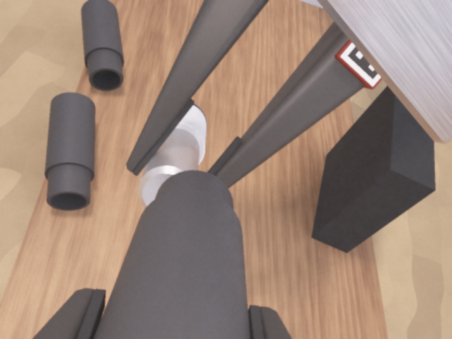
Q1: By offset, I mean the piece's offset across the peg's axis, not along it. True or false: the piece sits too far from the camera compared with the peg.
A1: False

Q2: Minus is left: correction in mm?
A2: -9.5 mm

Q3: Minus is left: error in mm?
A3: 9.5 mm
